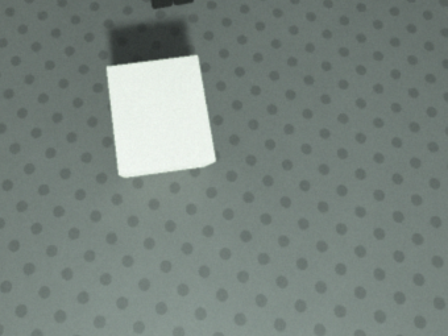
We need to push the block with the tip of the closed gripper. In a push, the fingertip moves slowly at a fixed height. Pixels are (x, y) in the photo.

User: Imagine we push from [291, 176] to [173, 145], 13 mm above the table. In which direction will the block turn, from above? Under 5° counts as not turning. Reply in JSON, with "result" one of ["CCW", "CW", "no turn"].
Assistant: {"result": "CW"}

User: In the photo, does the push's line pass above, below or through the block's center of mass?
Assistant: Below it

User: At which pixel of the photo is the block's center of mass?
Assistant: [158, 120]

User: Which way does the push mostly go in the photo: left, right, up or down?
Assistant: left
